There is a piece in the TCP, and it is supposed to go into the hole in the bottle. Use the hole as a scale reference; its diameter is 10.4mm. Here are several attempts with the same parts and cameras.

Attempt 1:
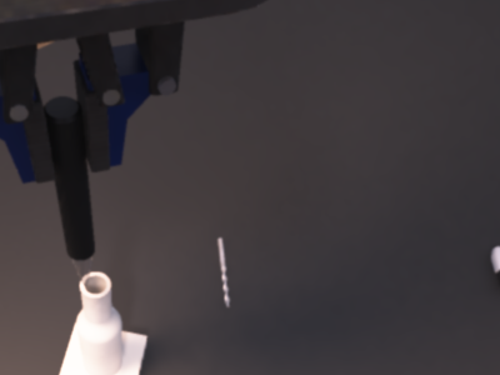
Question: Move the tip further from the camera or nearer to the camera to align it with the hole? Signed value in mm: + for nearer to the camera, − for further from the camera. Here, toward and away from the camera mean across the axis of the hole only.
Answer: -8.8
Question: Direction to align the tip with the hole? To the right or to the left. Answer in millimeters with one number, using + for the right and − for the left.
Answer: 4.2
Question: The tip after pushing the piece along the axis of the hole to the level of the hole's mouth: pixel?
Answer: [87, 302]
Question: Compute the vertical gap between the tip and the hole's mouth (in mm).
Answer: 14.1 mm

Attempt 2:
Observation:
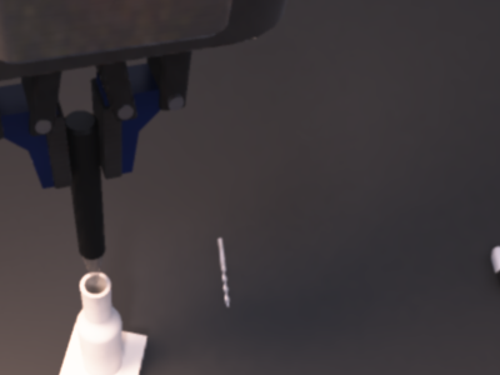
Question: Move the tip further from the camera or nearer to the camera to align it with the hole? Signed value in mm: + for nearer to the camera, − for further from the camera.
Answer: 0.0
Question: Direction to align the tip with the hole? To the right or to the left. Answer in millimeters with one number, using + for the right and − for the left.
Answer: 0.0
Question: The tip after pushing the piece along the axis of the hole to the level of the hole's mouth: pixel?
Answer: [95, 284]
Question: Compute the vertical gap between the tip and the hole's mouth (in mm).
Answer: 1.9 mm

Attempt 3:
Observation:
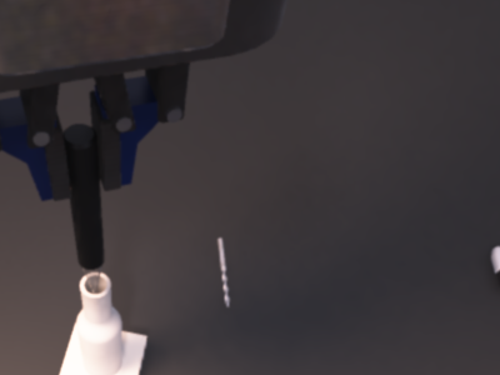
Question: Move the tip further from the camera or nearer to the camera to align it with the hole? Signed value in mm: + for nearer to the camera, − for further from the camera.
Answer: -3.7
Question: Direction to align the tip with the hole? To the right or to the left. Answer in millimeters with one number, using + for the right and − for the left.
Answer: 0.7
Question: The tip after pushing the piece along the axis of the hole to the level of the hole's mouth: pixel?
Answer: [94, 291]
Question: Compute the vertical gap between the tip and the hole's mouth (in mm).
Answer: 0.1 mm

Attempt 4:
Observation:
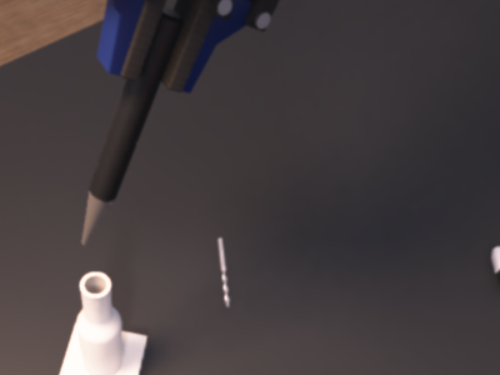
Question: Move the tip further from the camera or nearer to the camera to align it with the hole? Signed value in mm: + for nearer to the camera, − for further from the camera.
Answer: 1.7
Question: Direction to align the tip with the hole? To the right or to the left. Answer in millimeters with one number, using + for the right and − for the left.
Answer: 3.1
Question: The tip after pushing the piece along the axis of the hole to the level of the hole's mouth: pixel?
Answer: [88, 282]
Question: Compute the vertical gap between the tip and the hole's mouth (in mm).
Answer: 28.0 mm

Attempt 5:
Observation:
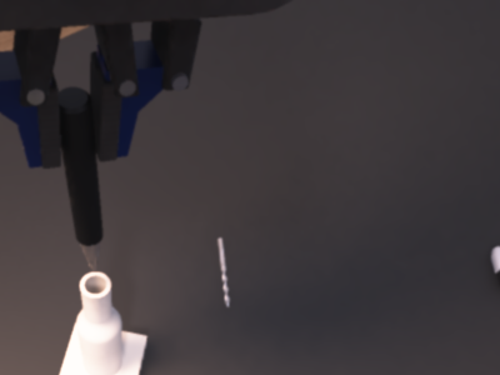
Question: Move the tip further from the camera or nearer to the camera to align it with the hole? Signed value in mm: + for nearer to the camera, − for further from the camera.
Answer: 0.2
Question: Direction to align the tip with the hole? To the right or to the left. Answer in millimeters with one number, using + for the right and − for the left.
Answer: 0.1
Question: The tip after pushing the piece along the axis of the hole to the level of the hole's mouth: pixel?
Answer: [95, 284]
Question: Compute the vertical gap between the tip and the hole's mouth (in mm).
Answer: 11.7 mm

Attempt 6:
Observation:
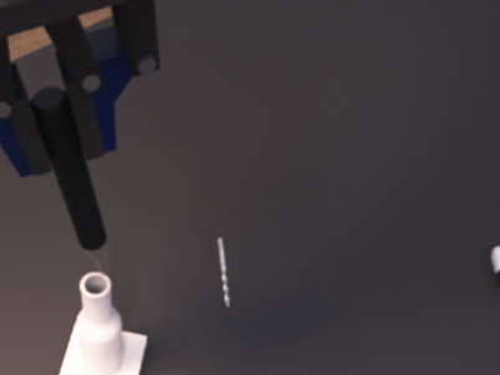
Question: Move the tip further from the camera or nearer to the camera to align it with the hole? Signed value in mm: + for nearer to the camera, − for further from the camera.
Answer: -4.8
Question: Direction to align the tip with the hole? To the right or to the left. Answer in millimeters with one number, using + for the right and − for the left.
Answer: -4.1
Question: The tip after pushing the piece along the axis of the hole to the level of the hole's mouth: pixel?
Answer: [105, 293]
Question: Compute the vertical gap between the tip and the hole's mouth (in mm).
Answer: 14.9 mm

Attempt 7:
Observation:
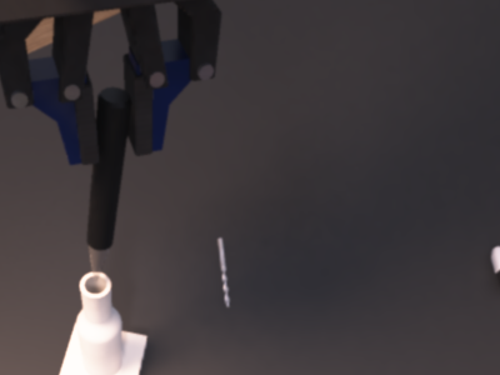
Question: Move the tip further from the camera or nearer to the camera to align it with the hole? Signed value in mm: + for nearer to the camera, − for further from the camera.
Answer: 0.2
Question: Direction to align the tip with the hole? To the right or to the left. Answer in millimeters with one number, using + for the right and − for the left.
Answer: -0.3
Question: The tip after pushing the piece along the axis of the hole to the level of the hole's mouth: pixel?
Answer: [96, 284]
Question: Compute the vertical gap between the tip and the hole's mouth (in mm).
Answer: 3.7 mm

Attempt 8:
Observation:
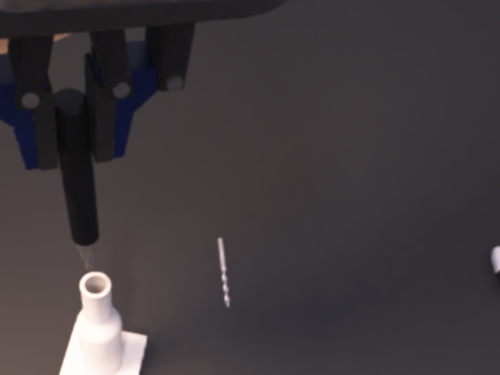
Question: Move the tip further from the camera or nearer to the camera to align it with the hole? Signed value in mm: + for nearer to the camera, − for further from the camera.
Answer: 0.5
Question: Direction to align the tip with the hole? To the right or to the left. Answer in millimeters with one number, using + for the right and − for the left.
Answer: 1.8
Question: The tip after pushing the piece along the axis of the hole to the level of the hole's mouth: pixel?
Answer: [91, 284]
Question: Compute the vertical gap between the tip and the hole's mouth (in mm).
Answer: 12.0 mm
